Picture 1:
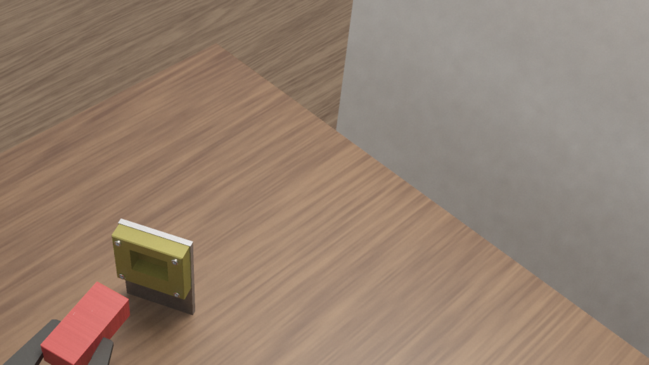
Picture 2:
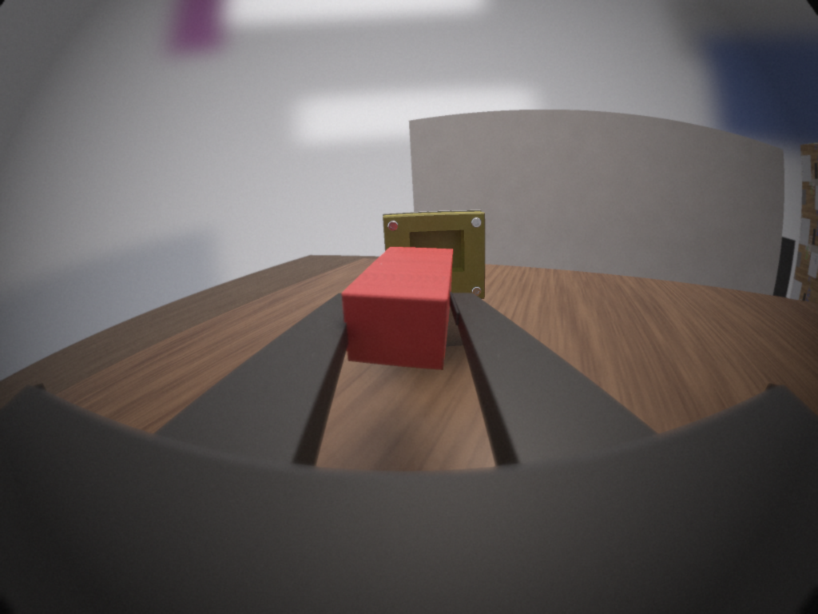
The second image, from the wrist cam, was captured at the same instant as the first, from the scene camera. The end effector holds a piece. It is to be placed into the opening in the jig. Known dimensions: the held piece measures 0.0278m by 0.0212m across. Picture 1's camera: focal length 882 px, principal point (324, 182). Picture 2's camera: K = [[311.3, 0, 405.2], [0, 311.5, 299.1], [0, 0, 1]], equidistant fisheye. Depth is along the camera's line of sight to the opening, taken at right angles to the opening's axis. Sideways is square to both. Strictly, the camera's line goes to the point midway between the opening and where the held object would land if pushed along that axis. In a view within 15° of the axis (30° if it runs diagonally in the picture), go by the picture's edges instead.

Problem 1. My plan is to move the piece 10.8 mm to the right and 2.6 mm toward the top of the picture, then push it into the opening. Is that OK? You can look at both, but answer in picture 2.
Not yet. Tilt the piece's back end 9 degrees to the right and 3 degrees toward the top of the picture, pivoting on its leading end. Twist it 3 degrees anticlockwise, as seen from its back end. Then make that move, and guide it straight in.
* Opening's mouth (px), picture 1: (149, 265)
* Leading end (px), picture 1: (113, 298)
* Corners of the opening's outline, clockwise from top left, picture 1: (129, 249), (167, 261), (168, 281), (131, 269)
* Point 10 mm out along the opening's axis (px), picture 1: (143, 275)
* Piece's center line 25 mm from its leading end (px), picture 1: (92, 323)
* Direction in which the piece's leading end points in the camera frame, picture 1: [0.47, -0.64, 0.61]
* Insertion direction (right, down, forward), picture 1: [0.32, -0.67, 0.67]
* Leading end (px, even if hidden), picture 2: (421, 270)
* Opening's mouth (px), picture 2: (437, 252)
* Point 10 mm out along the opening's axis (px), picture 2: (439, 255)
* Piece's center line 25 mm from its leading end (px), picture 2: (412, 288)
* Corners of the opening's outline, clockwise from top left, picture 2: (409, 232), (464, 229), (464, 271), (411, 274)
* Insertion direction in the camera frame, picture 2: [0.00, -0.32, 0.95]
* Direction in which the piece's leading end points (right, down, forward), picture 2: [0.17, -0.36, 0.92]
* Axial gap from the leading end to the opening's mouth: 34.8 mm
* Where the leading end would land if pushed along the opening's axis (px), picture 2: (418, 256)
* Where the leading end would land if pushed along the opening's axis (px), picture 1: (136, 263)

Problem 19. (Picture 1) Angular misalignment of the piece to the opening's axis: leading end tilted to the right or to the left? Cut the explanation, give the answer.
Right

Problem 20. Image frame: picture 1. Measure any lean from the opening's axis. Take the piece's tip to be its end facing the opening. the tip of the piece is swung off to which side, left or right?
right

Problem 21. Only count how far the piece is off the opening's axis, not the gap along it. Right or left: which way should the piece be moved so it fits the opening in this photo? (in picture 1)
right

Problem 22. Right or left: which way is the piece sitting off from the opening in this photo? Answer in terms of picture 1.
left
